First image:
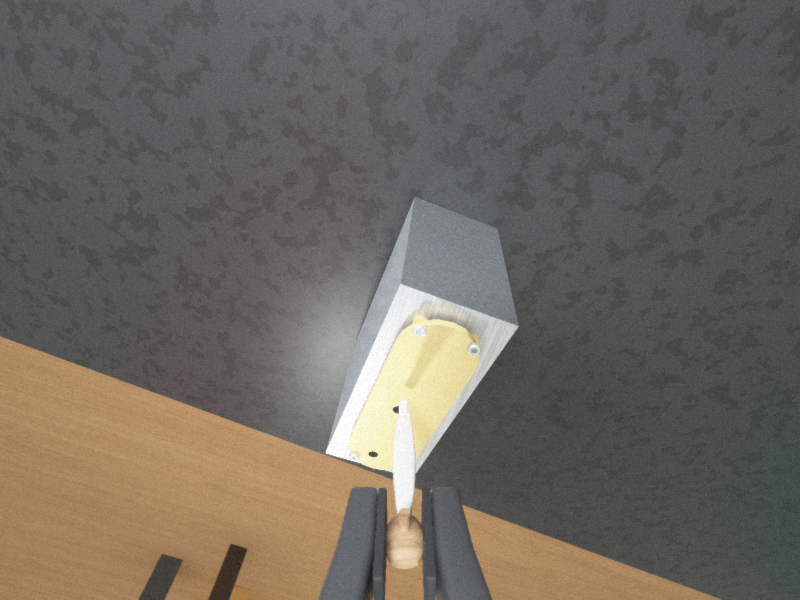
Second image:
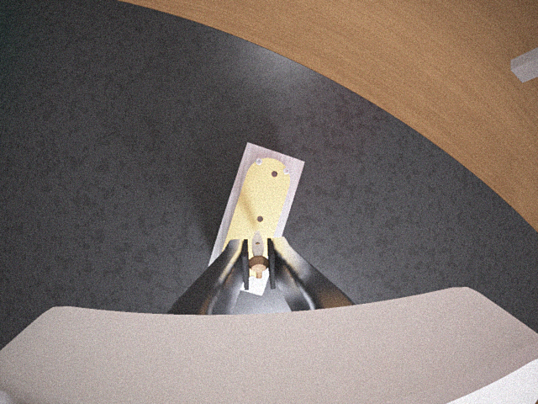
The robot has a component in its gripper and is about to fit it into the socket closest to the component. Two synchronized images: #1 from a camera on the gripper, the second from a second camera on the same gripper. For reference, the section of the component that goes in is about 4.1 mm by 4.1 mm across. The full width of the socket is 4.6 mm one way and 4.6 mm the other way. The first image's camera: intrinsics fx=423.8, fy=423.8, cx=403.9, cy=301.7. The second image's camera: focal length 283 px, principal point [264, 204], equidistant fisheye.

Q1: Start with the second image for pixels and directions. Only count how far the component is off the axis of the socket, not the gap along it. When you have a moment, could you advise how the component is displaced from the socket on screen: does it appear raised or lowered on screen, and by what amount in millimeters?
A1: Lowered, 9.6 mm

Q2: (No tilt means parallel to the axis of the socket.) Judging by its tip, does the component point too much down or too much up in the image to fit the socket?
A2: up

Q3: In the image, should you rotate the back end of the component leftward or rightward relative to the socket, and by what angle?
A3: Rightward, 4.2°

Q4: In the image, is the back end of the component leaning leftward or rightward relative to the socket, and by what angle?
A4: Leftward, 4.2°

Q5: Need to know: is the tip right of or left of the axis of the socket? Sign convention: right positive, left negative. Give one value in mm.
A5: -2.6

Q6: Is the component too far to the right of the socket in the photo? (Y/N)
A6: N
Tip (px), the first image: [404, 403]
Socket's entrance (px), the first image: [398, 409]
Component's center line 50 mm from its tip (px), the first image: [404, 517]
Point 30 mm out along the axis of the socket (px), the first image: [390, 475]
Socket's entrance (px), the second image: [260, 218]
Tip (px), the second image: [257, 233]
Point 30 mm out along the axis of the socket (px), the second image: [264, 221]
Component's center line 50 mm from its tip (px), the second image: [258, 258]
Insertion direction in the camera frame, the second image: [-0.11, -0.01, 0.99]
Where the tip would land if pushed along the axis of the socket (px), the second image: [256, 232]
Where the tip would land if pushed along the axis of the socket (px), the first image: [405, 394]

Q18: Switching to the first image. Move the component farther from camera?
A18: Yes
